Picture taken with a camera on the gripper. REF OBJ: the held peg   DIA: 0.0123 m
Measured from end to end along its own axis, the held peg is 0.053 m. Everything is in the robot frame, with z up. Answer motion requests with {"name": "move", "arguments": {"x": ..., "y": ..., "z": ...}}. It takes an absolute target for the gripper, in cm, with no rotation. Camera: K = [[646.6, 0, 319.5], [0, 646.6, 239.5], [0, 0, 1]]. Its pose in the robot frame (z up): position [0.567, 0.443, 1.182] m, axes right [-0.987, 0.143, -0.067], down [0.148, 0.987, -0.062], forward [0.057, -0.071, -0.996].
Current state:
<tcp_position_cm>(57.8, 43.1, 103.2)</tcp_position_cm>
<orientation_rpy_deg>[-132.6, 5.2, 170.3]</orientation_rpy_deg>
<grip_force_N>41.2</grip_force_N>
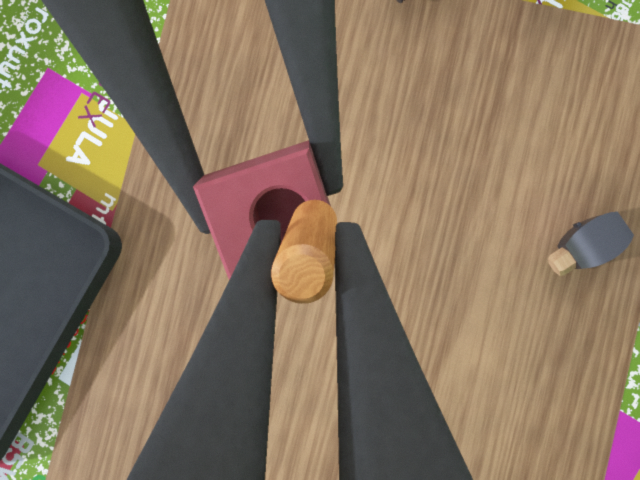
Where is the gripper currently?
(57.8, 43.1, 103.2)
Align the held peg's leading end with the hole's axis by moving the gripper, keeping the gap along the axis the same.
{"name": "move", "arguments": {"x": 58.7, "y": 42.9, "z": 103.3}}
